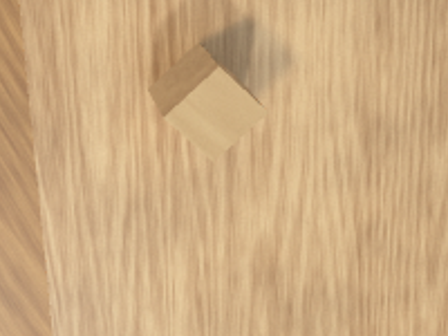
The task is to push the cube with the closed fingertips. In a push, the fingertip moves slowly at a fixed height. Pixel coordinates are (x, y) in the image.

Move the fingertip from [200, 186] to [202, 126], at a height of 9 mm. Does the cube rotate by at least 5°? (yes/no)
no

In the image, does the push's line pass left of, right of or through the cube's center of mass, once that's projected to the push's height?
Through it

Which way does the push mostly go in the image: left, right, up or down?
up
